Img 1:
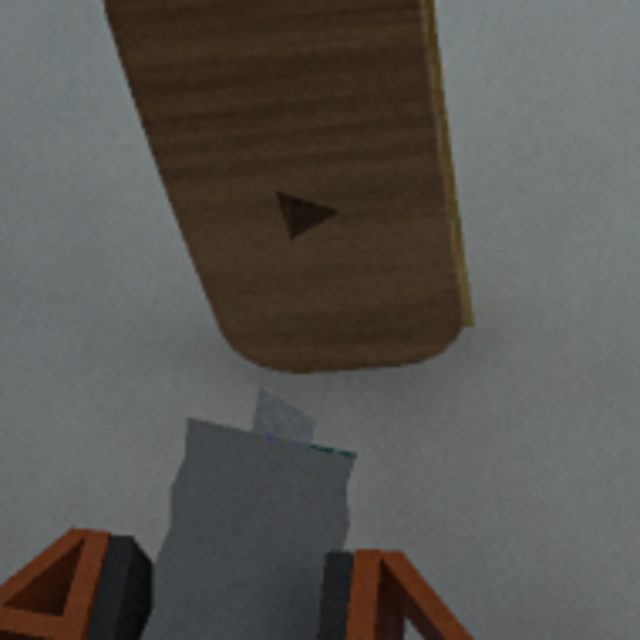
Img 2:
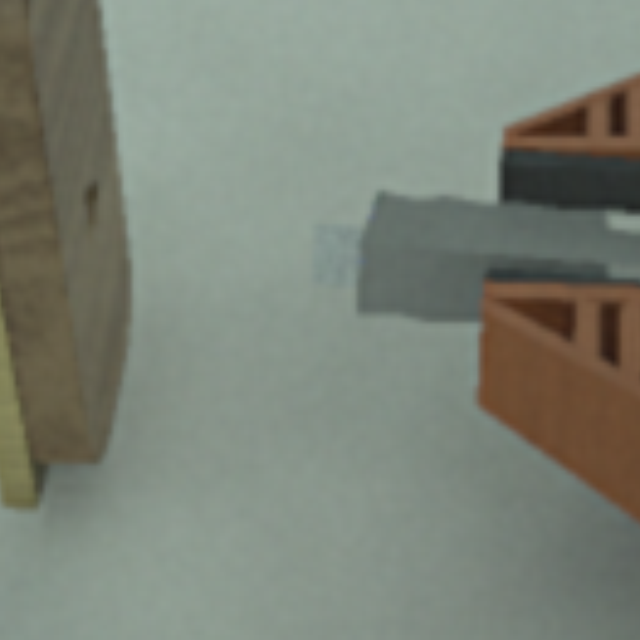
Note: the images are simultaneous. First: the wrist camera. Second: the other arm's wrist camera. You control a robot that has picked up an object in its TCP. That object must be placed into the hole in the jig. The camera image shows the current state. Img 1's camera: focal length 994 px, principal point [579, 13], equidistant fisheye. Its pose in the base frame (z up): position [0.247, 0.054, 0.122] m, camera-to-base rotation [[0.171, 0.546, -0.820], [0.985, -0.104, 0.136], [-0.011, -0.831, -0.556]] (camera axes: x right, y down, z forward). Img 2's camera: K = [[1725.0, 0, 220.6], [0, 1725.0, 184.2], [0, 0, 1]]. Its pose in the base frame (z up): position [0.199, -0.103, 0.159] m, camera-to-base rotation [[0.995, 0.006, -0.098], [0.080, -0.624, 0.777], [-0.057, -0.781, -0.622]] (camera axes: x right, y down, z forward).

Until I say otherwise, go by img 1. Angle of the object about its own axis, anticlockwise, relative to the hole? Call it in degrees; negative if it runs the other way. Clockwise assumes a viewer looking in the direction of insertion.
-19
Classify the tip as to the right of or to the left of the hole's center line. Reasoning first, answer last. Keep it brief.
Tip at [276, 410], hole at [302, 214]
Gap along the axis ≈ 23.7 mm
Pushed straight in, it lands at [289, 235]
Its miss has a component of 11.6 px to the left
Scale that way ≈ 8.9 px/mm
Offset = 11.6 / 8.9 = 1.3 mm
=> Left
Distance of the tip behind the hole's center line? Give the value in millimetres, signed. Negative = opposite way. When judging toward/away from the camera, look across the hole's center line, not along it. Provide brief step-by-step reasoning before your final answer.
Img 1: tip at [276, 410], hole at [302, 214]
Img 2: tip at [316, 246], hole at [91, 205]
Let g be the gap along the axis, d the offset away from img 1's camera, and s the offset to the right in img 1
s ≈ -1.3 mm
In img 1 it looks 19.3 mm out along the axis: 0.71 g + 0.71 d + 0.01 s = 19.3
In img 2 it looks 3.8 mm across the axis (down is positive): 0.91 d - 0.42 s = 3.8
Solving: g = 23.6 mm, d = 3.6 mm
=> 3.6
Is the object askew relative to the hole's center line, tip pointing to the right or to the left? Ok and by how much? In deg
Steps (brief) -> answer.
Tip at [276, 410]
20 mm back along its center line: [245, 597]
If it were straight, that would be at [268, 598]
The difference has a component of 23.0 px to the left
At about 11.78 px/mm, that's 23.0 / 11.78 = 2.0 mm
Its back end leans asin(2.0 / 20) = 6° that way, so its tip points to the right
=> Right, 6°
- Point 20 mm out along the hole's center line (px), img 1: [292, 359]
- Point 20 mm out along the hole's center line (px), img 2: [281, 209]
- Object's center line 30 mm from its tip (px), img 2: [611, 272]
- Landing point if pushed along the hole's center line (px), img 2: [91, 241]
